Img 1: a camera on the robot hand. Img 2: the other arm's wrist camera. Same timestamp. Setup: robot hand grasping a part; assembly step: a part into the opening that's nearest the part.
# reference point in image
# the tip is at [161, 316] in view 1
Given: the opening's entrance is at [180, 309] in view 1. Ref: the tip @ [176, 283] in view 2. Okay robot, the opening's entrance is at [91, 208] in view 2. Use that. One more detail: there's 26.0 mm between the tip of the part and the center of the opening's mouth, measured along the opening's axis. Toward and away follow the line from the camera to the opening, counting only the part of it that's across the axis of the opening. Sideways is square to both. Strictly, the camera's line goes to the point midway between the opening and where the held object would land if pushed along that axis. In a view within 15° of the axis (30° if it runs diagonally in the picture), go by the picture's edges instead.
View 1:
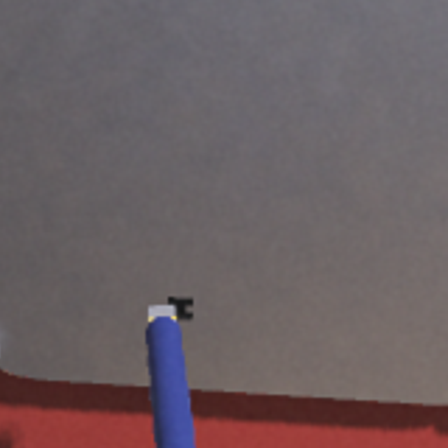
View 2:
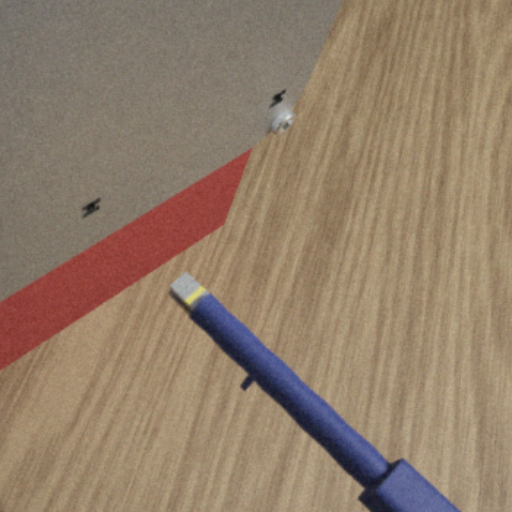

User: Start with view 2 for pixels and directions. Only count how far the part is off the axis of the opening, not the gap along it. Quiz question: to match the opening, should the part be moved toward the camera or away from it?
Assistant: Away from it
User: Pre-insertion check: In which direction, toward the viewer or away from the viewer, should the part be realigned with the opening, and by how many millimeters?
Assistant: Away from the viewer, 12.8 mm
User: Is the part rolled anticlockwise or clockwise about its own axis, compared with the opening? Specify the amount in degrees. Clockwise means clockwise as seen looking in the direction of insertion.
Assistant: Can't tell exactly from this view: probably between 12° clockwise and 18° anticlockwise. A closer look or another angle would help.
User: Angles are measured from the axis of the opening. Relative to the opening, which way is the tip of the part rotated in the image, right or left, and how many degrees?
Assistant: Left, 5 degrees
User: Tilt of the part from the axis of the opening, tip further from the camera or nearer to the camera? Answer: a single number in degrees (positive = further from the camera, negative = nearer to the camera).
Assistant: -4
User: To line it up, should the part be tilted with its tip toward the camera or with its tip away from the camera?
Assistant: Tilt it 4° with its tip away from the camera.
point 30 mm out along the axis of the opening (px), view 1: [173, 408]
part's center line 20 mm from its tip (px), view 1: [169, 396]
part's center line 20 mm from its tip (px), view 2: [275, 377]
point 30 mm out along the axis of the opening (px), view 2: [192, 326]
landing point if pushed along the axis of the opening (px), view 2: [81, 175]
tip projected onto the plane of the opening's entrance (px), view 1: [168, 238]
